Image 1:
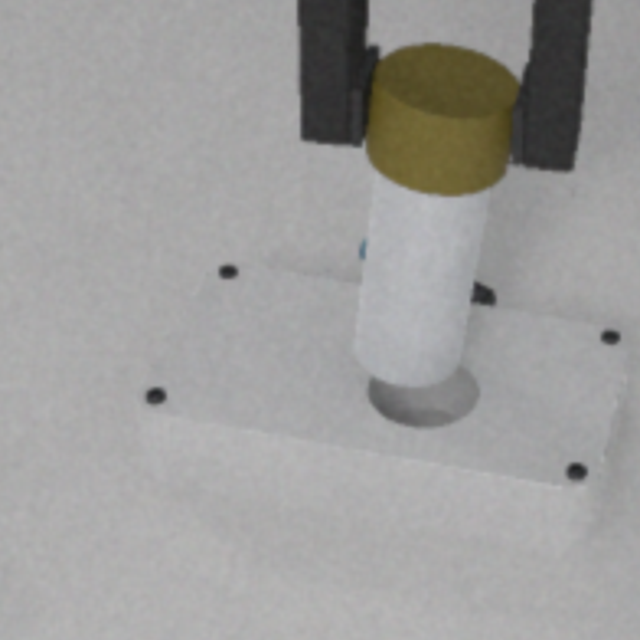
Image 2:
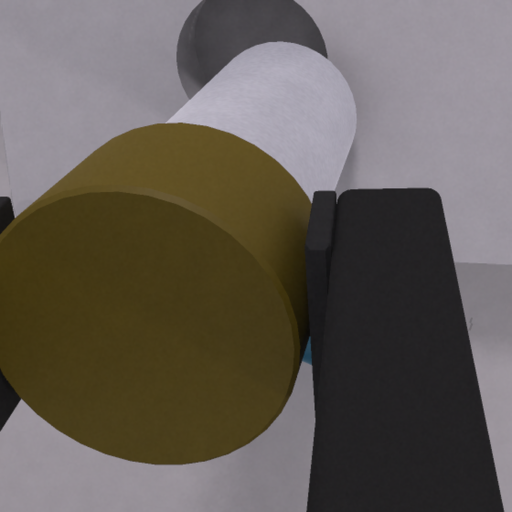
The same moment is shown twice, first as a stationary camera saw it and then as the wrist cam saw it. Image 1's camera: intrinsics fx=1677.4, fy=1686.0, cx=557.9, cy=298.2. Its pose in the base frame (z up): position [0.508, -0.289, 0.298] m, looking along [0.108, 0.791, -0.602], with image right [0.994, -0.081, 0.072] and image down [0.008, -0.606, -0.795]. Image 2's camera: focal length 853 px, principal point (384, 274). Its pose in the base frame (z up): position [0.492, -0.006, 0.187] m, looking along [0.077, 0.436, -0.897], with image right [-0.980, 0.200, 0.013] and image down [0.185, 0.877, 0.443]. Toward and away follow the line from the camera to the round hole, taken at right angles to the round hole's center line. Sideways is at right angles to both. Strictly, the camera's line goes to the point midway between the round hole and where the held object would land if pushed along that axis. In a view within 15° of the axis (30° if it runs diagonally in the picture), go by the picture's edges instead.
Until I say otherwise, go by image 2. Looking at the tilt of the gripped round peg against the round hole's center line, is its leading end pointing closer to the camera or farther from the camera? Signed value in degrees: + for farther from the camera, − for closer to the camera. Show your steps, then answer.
If it were straight, the gripped round peg would be seen about 17° from end-on
It's seen about 20° from end-on
Its tail end leans 20 - 17 = 3° farther from the camera, so its leading end points closer to the camera
Answer: -3

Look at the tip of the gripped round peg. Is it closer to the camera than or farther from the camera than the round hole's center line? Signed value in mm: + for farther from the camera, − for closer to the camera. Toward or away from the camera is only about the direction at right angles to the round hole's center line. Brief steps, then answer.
Image 2: leading end at (284, 115), round hole at (252, 64)
Image 1: leading end at (407, 351), round hole at (423, 390)
Let g be the gap along the axis, d the offset away from image 2's camera, and s the offset to the right in image 2
s ≈ 8.7 mm
In image 2 it looks 4.9 mm out along the axis: 0.25 g + 0.96 d - 0.1 s = 4.9
In image 1 it looks 9.4 mm out along the axis: 0.76 g + 0.53 d + 0.38 s = 9.4
Solving: g = 4.7 mm, d = 4.8 mm
Answer: 4.8

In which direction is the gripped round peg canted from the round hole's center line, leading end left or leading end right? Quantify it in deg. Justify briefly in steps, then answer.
Leading end at (284, 115)
50 mm back along its center line: (209, 229)
If it were straight, that would be at (247, 224)
The difference has a component of 32.9 px left
At about 8.03 px/mm, that's 32.9 / 8.03 = 4.1 mm
Its tail end leans asin(4.1 / 50) = 5° that way, so its leading end points right
Answer: right, 5°
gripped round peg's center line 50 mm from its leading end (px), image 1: (433, 181)
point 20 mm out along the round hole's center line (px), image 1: (425, 325)
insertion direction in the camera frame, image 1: [-0.07, 0.80, 0.60]
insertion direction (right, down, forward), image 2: [-0.01, -0.44, 0.90]
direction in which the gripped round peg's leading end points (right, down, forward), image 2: [0.09, -0.45, 0.89]
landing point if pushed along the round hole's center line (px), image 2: (286, 108)
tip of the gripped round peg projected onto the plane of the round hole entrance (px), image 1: (407, 366)
